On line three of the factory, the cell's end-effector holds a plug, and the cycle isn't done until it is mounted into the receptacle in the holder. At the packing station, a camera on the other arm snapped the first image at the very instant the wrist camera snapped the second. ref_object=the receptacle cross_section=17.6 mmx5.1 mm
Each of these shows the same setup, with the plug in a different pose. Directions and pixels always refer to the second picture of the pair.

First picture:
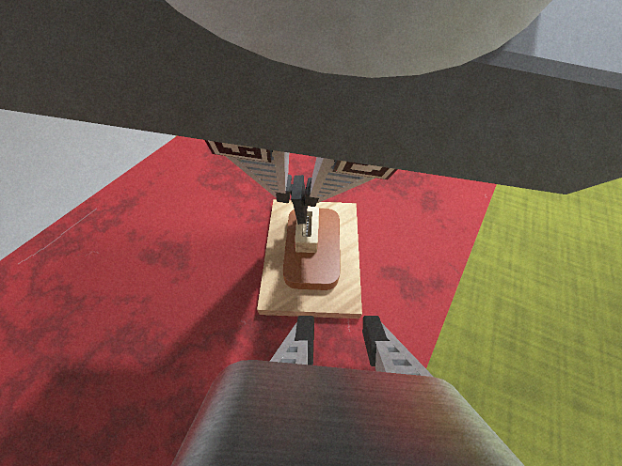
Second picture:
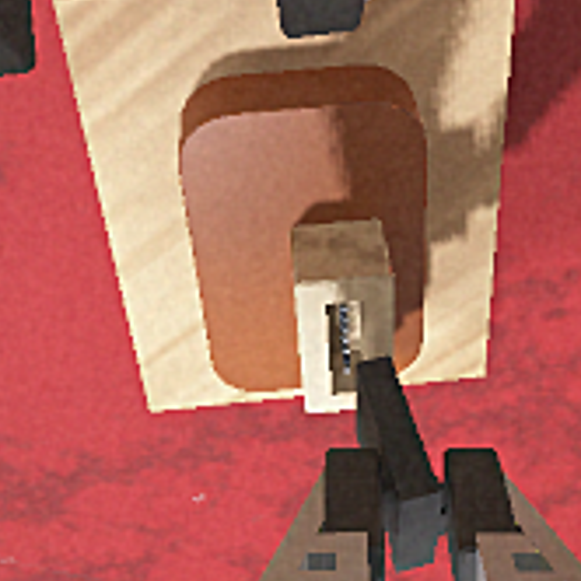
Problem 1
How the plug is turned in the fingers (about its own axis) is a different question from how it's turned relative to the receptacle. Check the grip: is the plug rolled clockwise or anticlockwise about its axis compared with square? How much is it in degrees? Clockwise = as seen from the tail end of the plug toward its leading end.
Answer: 0.1° clockwise

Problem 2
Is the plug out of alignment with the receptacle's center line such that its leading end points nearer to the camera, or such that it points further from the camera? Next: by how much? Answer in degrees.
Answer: 8.5° nearer

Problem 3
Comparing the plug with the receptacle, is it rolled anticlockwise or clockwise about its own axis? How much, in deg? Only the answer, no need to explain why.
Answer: 0.1° clockwise

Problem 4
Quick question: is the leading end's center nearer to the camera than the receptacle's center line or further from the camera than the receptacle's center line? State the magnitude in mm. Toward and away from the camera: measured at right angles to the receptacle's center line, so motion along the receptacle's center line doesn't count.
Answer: 3.4 mm further

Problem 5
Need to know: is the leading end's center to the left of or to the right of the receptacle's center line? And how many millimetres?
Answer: 2.2 mm right

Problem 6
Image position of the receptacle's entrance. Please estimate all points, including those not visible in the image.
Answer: (347, 349)

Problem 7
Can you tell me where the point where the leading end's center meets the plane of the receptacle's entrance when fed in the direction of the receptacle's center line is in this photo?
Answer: (366, 364)

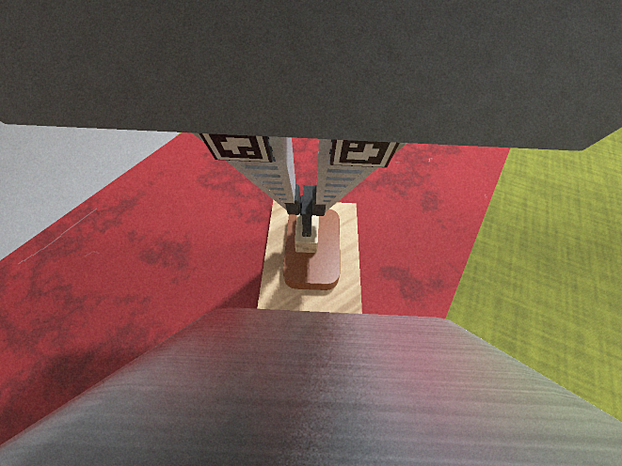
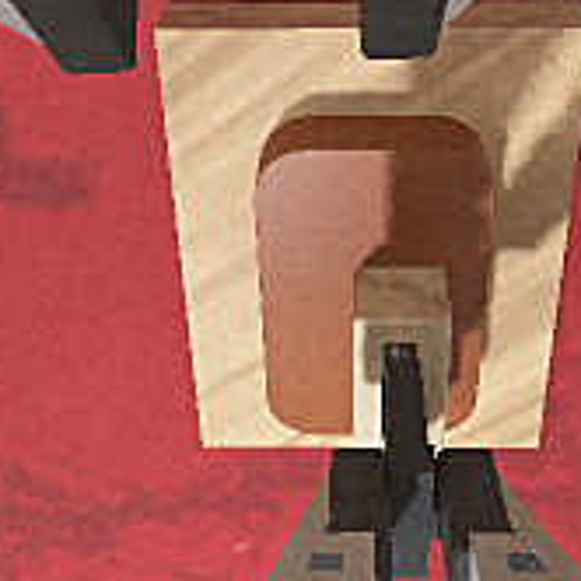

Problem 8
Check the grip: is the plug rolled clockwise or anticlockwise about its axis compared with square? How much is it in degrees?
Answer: 0.0°

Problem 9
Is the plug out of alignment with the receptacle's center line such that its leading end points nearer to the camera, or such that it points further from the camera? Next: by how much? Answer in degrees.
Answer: 0.1° nearer

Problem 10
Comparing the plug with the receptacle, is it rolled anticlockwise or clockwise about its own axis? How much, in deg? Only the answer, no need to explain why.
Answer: 0.0°

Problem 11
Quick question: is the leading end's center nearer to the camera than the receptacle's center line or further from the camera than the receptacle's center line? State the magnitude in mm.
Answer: 0.0 mm

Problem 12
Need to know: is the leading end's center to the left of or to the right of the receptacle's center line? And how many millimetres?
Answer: 0.0 mm

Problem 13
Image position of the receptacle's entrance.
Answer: (400, 392)

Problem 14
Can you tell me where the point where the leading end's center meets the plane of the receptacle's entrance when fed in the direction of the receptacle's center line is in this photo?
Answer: (400, 392)

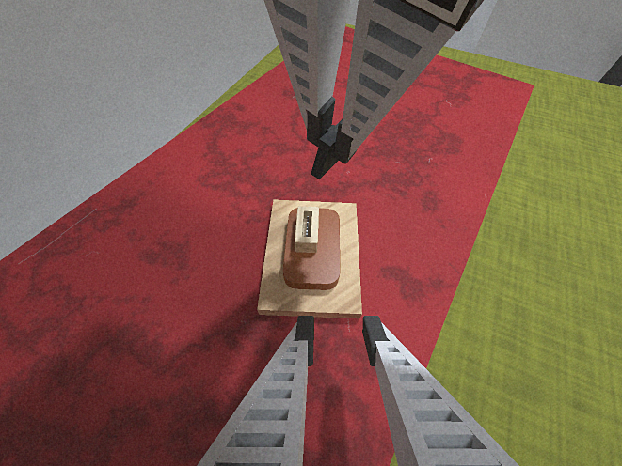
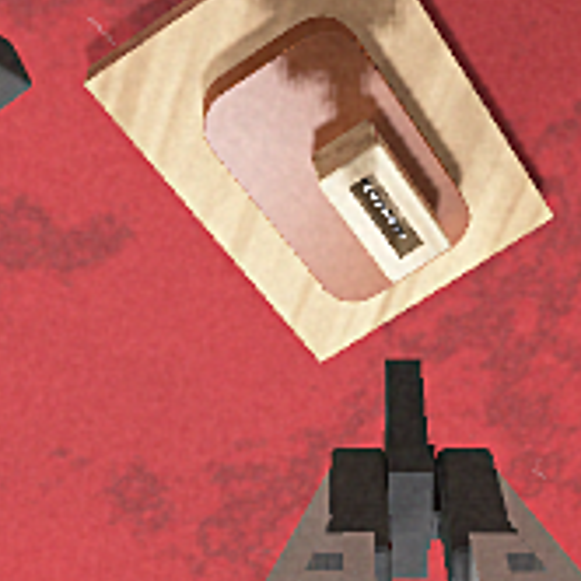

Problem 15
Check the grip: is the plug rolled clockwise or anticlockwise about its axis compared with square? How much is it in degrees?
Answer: 0.0°

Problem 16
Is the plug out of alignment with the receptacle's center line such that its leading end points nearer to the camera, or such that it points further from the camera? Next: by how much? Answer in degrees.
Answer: 3.0° nearer

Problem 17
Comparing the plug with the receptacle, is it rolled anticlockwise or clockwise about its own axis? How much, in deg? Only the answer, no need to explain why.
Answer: 31.9° clockwise

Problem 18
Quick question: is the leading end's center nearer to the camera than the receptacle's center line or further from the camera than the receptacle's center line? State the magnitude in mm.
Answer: 2.3 mm further

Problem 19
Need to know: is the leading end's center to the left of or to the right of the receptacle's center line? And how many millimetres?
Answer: 7.5 mm left

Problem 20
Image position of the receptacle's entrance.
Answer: (386, 216)

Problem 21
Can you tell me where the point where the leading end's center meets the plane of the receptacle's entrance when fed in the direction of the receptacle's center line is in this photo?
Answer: (350, 242)

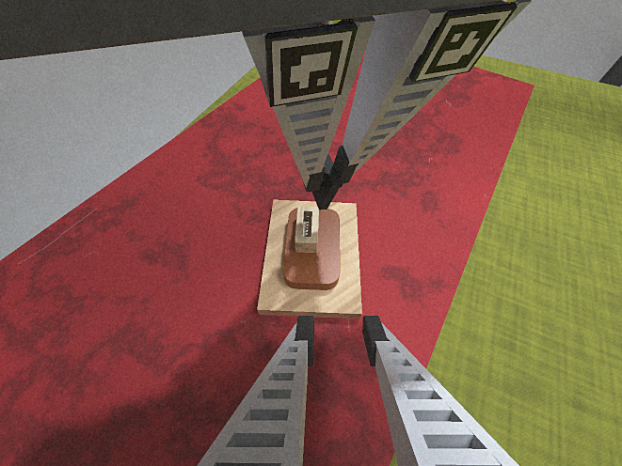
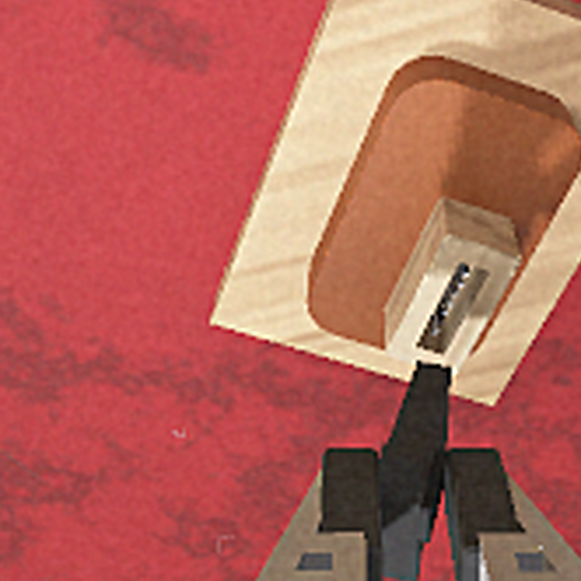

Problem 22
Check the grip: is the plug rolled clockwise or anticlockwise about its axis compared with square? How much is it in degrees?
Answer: 0.6° clockwise

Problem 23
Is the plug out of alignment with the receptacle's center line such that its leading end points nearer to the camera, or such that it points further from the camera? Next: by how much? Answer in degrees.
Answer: 6.4° further

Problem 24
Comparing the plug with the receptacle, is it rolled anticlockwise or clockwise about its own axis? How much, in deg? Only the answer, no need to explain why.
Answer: 20.8° anticlockwise

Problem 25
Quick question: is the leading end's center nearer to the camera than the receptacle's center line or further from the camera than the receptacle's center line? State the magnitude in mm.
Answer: 2.0 mm nearer

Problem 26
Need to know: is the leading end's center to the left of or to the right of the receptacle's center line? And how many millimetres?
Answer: 4.5 mm left

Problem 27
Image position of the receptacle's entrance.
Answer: (451, 310)

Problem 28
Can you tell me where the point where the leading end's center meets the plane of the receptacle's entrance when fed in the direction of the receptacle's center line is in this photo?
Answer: (421, 303)
